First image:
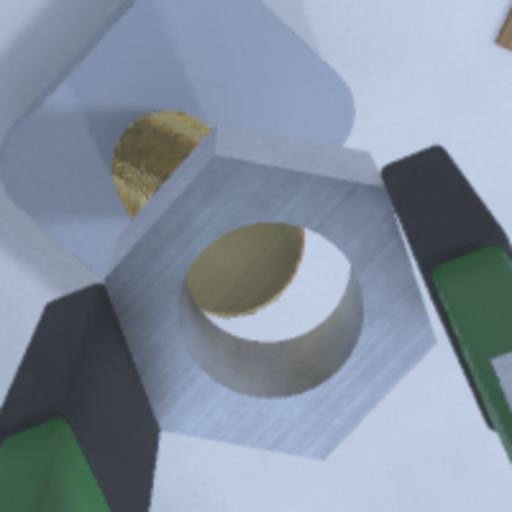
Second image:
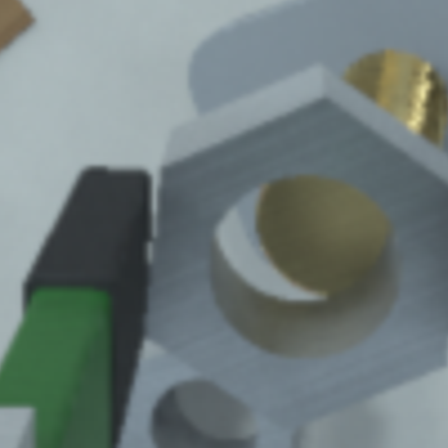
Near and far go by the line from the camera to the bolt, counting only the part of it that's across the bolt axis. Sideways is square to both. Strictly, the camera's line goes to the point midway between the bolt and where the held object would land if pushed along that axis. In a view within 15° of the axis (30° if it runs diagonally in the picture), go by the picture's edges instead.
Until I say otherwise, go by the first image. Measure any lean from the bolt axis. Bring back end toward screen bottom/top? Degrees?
Toward screen top, 5°

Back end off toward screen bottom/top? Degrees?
Toward screen bottom, 5°

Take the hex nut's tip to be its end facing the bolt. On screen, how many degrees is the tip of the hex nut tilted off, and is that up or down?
5°, up

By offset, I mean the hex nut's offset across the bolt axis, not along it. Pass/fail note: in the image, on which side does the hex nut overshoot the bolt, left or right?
Right

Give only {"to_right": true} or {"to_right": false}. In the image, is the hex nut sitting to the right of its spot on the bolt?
{"to_right": true}

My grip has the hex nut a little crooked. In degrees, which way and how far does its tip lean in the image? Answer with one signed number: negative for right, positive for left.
-10°

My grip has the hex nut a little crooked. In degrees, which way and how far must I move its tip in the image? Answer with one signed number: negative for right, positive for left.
10°

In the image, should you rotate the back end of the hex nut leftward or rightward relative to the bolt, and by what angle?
Rightward, 10°

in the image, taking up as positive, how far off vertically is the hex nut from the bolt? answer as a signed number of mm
-1 mm

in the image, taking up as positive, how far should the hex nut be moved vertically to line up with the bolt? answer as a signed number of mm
+1 mm
